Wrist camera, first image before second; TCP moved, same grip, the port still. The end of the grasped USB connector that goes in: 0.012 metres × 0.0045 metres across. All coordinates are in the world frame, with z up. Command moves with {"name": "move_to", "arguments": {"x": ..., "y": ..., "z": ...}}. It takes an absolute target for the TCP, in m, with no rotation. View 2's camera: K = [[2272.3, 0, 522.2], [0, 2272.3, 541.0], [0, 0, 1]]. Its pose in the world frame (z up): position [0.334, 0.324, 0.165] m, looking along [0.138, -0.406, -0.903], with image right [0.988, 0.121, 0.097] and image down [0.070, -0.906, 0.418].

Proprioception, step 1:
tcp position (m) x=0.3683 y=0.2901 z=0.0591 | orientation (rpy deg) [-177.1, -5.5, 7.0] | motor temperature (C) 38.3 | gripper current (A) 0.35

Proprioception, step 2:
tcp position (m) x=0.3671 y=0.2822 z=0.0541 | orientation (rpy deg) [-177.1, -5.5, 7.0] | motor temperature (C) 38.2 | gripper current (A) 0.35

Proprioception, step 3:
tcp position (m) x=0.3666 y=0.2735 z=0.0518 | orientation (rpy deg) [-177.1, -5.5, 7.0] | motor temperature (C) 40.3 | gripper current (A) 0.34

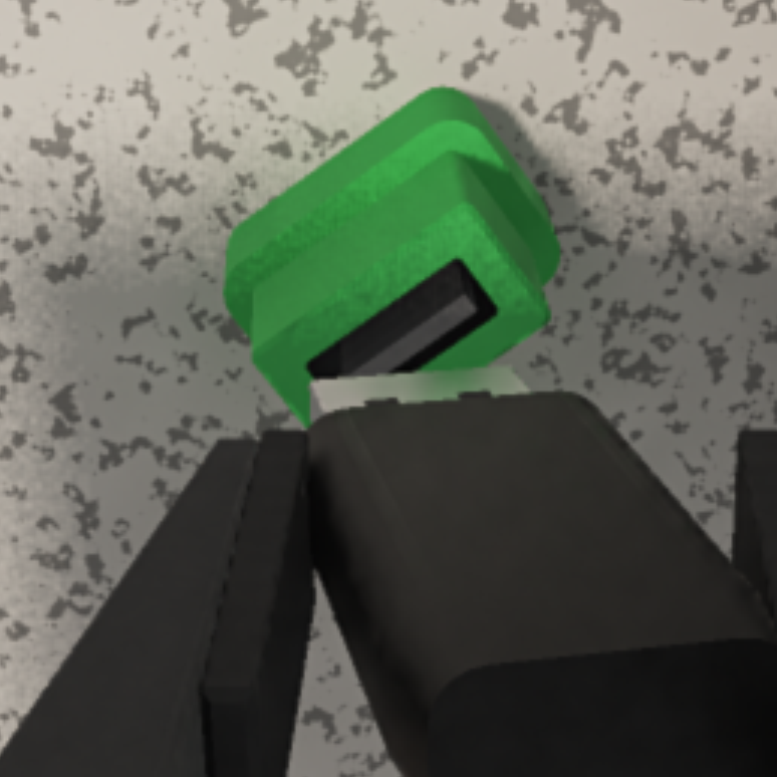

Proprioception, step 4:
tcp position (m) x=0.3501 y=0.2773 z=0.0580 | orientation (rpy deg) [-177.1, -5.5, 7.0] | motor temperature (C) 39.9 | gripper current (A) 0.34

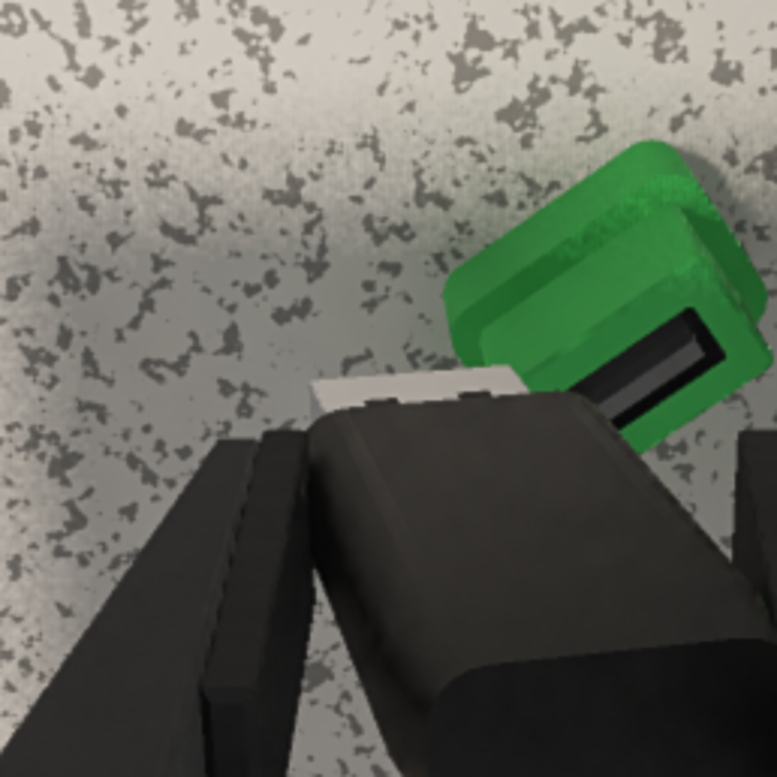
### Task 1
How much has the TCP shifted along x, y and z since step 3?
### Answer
x=-0.0165 y=0.0038 z=0.0062
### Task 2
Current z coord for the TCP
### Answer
0.0580 m
